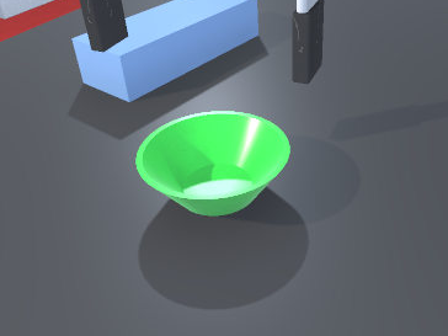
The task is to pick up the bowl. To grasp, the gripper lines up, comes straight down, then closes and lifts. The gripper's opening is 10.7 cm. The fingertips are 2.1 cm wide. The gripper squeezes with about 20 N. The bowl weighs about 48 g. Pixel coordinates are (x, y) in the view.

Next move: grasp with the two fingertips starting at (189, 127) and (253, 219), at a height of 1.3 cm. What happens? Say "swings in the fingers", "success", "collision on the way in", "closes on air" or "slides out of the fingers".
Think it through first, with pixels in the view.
Way in: clear.
The fingers overlap it by 1.7 cm from their tips.
Width at the pads: 9.0 cm
Once gripped, the pads press on it head-on.
Weight: about 48 g
Center of mass: (216, 172), 0.2 cm horizontally from the middle of where it's gripped
The pads can hold that.
Answer: success
